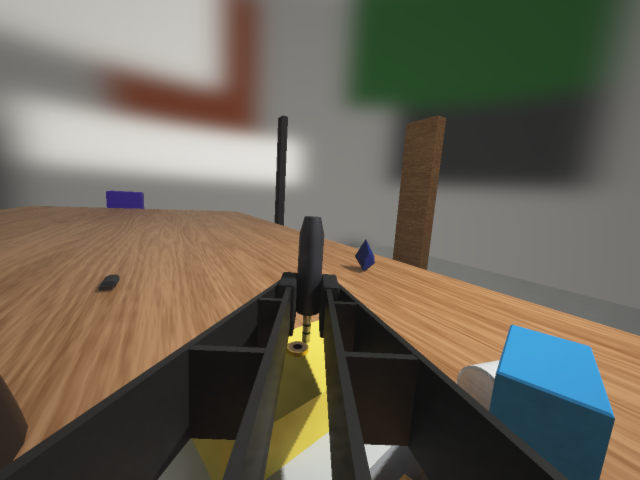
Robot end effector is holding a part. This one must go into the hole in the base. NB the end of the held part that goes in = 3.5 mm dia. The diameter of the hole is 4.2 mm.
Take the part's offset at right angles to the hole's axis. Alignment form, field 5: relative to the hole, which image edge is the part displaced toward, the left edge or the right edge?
Right edge

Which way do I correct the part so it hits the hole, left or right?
left
